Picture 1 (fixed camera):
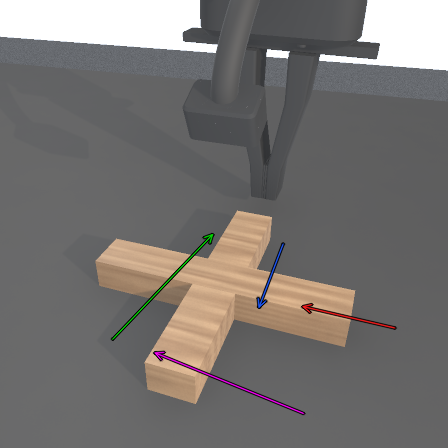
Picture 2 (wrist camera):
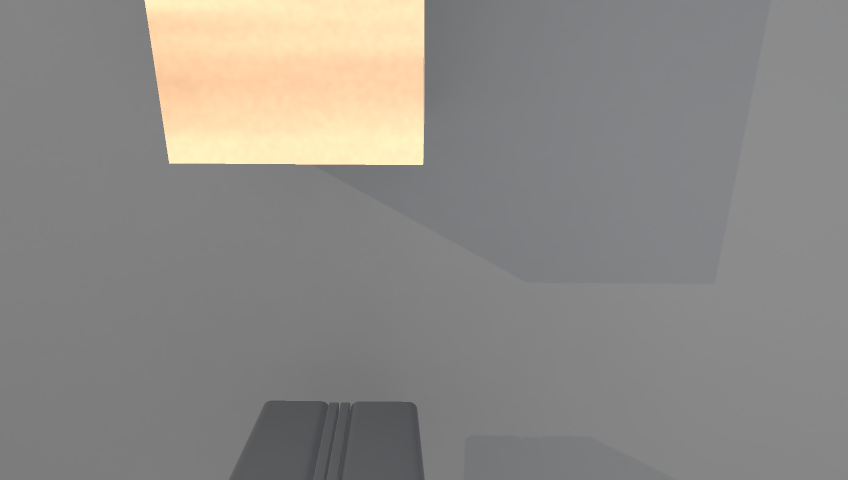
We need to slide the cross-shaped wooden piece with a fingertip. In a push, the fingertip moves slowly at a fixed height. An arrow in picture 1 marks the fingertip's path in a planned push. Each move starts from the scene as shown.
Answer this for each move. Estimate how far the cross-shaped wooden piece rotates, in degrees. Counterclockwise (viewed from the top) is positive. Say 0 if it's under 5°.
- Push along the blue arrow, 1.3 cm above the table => -21
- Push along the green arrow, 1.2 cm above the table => -44
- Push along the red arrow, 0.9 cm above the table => 0
